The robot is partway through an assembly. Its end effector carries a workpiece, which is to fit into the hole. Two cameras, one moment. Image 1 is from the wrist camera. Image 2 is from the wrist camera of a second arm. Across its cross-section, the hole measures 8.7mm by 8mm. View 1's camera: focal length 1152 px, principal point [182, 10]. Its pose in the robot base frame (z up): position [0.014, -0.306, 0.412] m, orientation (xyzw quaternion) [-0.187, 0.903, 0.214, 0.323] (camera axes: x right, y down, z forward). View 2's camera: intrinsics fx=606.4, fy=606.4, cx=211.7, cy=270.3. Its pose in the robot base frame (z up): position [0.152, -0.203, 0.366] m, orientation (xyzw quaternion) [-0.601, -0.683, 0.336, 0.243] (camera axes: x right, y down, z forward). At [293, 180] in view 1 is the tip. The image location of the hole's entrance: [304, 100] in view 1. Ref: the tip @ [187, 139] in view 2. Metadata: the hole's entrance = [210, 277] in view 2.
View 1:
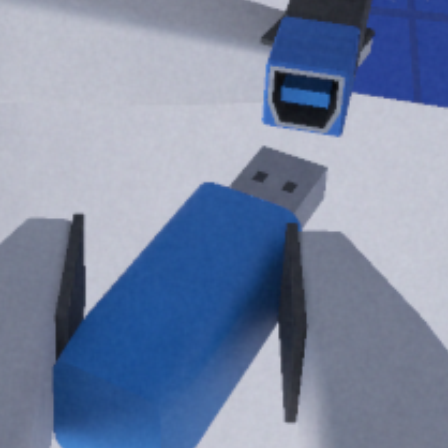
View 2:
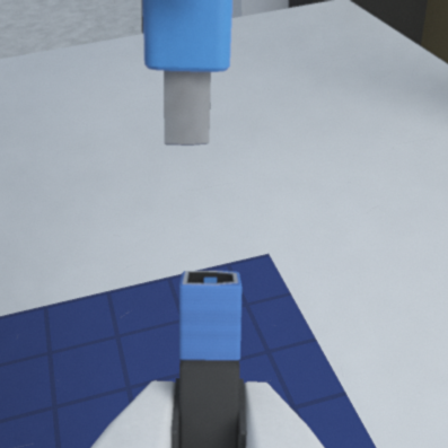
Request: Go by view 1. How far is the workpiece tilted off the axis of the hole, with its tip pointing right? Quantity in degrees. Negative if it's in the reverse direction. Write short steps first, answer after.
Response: Tip at [293, 180]
30 mm back along its center line: [165, 349]
If it were straight, that would be at [242, 370]
The difference has a component of 80.3 px left
At about 10.72 px/mm, that's 80.3 / 10.72 = 7.5 mm
Its tail end leans asin(7.5 / 30) = 14° that way, so its tip points right
Answer: 14
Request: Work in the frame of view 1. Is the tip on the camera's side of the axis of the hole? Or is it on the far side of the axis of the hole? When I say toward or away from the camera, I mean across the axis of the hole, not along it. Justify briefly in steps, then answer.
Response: View 1: tip at [293, 180], hole at [304, 100]
View 2: tip at [187, 139], hole at [210, 277]
Let g be the gap along the axis, d the offset away from view 1's camera, and s the offset to the right in view 1
s ≈ 1.4 mm
In view 1 it looks 9.2 mm out along the axis: 0.55 g + 0.84 d - 0.01 s = 9.2
In view 2 it looks 23.3 mm out along the axis: 0.97 g - 0.03 d + 0.24 s = 23.3
Solving: g = 23.5 mm, d = -4.4 mm
Answer: camera's side
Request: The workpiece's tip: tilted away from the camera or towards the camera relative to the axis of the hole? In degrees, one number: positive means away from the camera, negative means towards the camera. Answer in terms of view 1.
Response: -3
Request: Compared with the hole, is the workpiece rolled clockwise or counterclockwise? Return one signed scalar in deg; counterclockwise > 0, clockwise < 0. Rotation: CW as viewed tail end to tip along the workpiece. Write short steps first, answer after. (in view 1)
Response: Across its tip, its midline runs from [262, 169] to [325, 191]
Matched to the hole, that would run from [262, 169] to [325, 191]
So it's rolled about 0°
Answer: 0
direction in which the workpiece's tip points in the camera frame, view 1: [0.48, -0.42, 0.77]
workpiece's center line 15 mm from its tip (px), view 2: [188, 44]
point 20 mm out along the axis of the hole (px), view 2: [212, 161]
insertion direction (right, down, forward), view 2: [-0.01, 0.97, 0.23]
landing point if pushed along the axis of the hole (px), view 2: [187, 274]
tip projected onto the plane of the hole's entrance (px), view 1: [321, 76]
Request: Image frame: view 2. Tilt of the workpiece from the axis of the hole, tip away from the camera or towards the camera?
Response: away
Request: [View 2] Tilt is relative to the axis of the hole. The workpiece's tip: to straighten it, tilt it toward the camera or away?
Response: Toward, by 15°.
